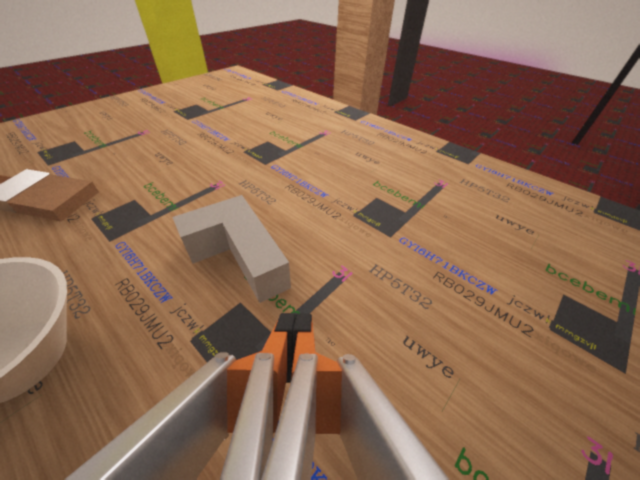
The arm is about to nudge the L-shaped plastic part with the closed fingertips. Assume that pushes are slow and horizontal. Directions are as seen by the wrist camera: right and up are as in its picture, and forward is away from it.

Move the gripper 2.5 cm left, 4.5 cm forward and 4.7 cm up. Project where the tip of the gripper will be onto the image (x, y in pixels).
(264, 247)

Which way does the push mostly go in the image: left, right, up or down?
up

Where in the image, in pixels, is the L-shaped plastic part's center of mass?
(237, 241)

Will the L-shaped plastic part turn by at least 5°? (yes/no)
yes
